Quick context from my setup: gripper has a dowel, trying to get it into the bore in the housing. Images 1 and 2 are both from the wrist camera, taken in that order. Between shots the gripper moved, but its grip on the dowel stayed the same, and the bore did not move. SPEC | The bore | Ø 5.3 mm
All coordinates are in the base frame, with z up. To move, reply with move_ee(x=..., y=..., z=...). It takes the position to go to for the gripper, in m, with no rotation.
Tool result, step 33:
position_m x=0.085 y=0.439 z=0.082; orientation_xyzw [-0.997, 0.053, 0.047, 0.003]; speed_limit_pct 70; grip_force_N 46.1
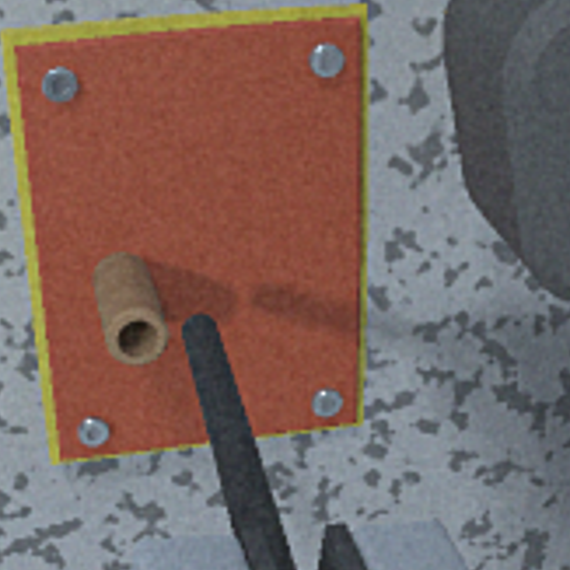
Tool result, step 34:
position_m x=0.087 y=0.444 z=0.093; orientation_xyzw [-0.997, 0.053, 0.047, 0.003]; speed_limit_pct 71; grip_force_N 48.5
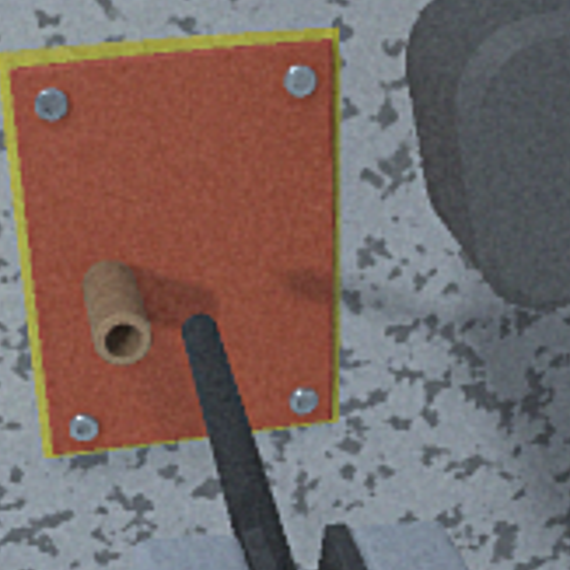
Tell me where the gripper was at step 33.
x=0.085 y=0.439 z=0.082
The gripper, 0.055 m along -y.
move_ee(x=0.087, y=0.389, z=0.093)
